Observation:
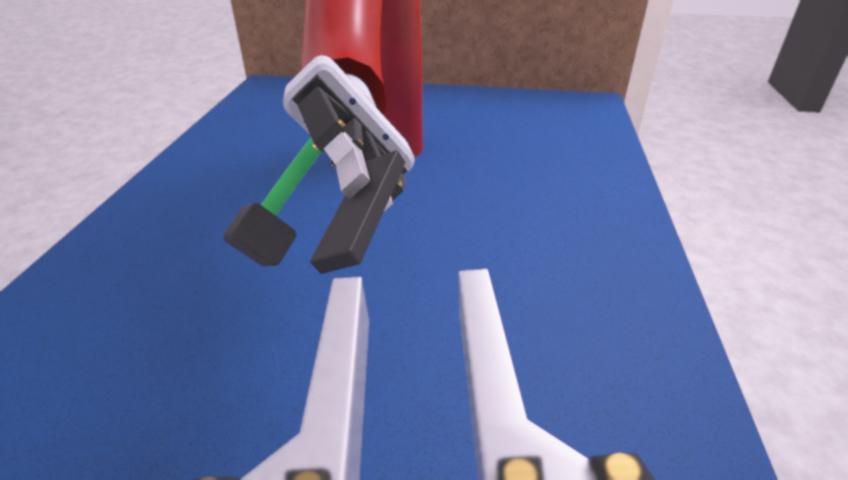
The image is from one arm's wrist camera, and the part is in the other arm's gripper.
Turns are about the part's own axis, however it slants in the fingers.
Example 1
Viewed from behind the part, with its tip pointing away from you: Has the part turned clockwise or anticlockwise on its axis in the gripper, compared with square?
Anticlockwise
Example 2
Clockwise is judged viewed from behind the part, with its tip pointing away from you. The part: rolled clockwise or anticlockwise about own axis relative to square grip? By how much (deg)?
8.8° anticlockwise
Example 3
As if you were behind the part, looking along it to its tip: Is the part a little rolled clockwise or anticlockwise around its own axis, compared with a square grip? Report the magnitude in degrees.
8.8° anticlockwise
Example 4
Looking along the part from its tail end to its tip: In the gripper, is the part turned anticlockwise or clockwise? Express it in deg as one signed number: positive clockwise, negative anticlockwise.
-8.8
